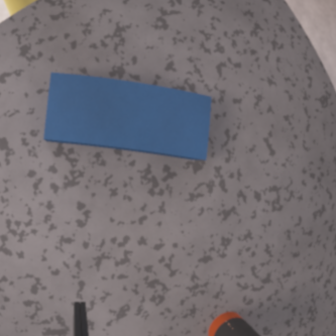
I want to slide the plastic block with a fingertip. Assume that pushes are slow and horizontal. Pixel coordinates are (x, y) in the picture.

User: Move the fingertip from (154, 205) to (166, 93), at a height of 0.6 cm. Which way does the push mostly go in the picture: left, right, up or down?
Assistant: up

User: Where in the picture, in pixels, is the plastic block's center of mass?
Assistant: (128, 117)

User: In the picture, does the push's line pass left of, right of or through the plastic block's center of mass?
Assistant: Right of it

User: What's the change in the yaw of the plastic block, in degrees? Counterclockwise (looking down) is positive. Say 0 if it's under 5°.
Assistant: 40
